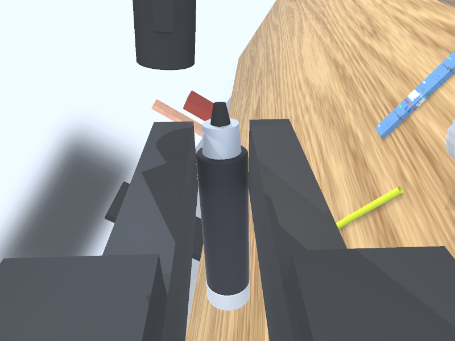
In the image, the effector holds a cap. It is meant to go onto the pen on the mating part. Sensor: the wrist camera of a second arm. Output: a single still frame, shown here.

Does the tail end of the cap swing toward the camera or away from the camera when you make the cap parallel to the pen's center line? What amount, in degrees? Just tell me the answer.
5° away
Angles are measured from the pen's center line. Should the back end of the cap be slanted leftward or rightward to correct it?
It should be slanted leftward.
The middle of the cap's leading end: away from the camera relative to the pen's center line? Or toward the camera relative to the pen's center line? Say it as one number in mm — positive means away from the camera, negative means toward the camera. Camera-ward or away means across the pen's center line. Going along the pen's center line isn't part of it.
-2
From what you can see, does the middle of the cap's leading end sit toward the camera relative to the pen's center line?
yes
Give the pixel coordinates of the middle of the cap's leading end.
[165, 62]
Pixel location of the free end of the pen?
[219, 103]
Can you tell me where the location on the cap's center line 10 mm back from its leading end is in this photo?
[165, 22]
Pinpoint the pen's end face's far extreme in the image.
[219, 101]
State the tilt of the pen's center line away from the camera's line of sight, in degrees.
75
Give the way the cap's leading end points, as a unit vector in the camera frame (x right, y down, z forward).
[-0.07, 0.86, 0.51]
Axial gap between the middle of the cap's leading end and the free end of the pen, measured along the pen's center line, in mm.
13 mm
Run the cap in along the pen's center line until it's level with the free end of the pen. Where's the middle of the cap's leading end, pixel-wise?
[171, 108]
